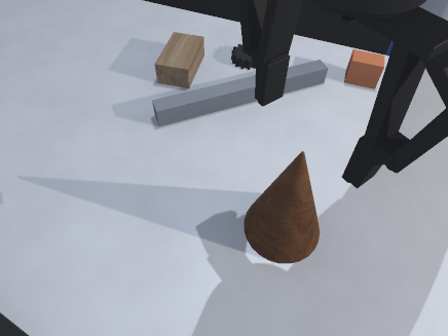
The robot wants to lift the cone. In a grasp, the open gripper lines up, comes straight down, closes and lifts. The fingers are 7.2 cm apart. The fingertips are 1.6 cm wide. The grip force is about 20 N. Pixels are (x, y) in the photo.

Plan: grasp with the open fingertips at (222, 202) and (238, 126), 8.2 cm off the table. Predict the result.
The fingers miss it, and close on air.
